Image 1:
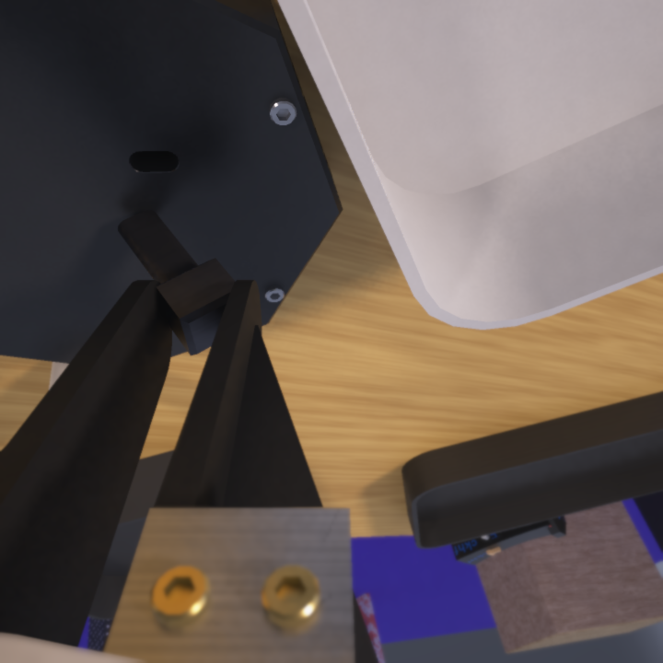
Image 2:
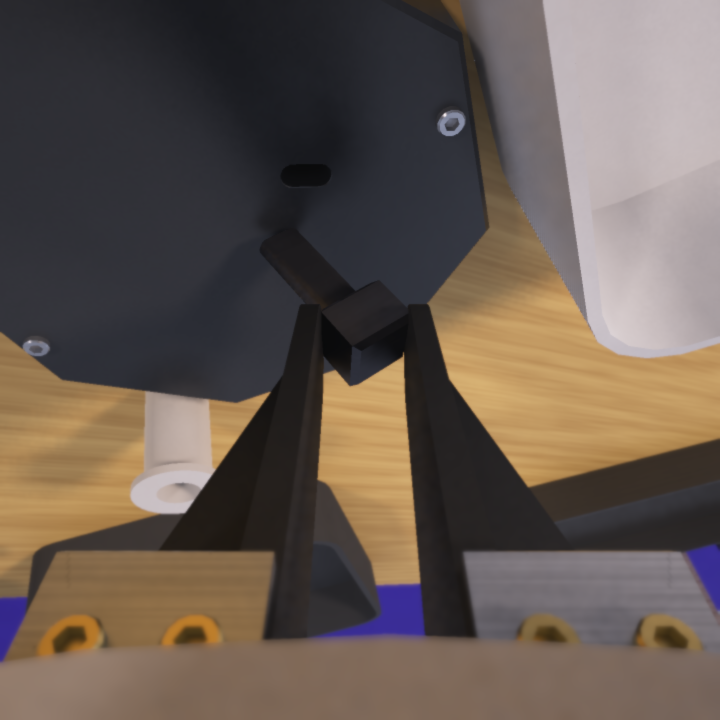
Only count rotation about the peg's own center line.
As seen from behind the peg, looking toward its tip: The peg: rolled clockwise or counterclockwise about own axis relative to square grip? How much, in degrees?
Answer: clockwise, 3°
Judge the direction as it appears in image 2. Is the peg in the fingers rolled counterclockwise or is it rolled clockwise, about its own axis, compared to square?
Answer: clockwise
